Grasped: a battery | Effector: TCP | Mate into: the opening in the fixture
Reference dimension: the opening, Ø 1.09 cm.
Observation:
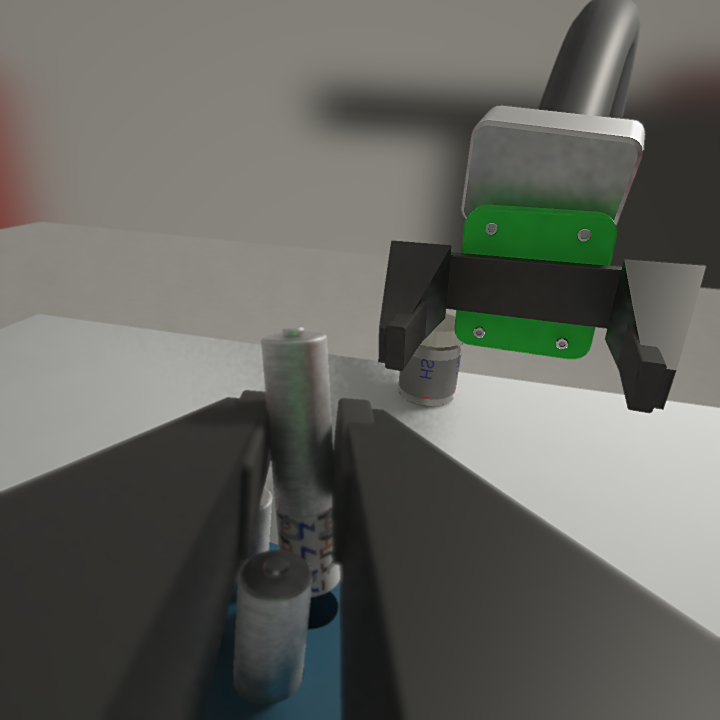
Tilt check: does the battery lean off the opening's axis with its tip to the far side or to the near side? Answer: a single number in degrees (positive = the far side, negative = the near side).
-5
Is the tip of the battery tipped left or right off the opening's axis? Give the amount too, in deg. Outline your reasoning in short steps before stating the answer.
Tip at [311, 579]
30 mm back along its center line: [299, 418]
If it were straight, that would be at [326, 424]
The difference has a component of 27.6 px left
At about 6.09 px/mm, that's 27.6 / 6.09 = 4.5 mm
Its back end leans asin(4.5 / 30) = 9° that way, so its tip points right
Answer: right, 9°
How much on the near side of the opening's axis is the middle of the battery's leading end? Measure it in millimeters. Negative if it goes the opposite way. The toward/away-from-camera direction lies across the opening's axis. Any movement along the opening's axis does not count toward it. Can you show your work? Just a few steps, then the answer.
Tip at [311, 579], opening at [308, 605]
Gap along the axis ≈ 5.7 mm
Pushed straight in, it lands at [308, 605]
Its miss has a component of 0.3 px to the near side
Scale that way ≈ 4.2 px/mm
Offset = 0.3 / 4.2 = 0.1 mm
Answer: 0.1
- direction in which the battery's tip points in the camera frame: [0.04, 0.98, 0.19]
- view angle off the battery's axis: 55°
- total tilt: 10°
